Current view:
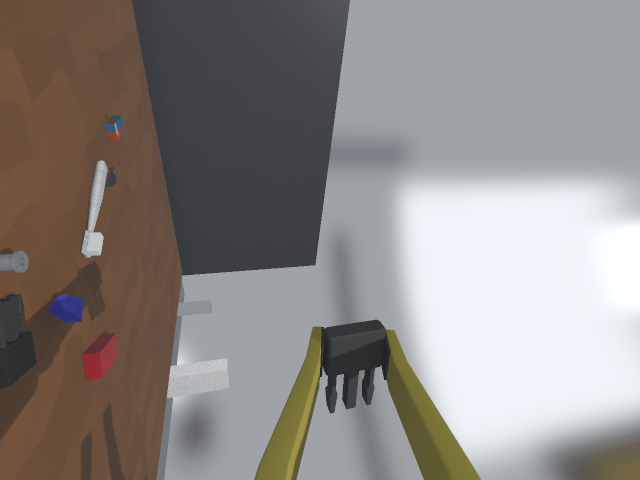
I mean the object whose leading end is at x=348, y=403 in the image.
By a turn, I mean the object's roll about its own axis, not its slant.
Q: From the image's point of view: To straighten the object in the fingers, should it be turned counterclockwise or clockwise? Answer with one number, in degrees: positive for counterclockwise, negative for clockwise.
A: -18
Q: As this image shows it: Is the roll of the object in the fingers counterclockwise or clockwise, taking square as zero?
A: Counterclockwise
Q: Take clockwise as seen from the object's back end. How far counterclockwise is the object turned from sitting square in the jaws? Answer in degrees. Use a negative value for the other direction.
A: 18
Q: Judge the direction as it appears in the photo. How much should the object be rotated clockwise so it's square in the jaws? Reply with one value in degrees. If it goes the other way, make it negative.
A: 18
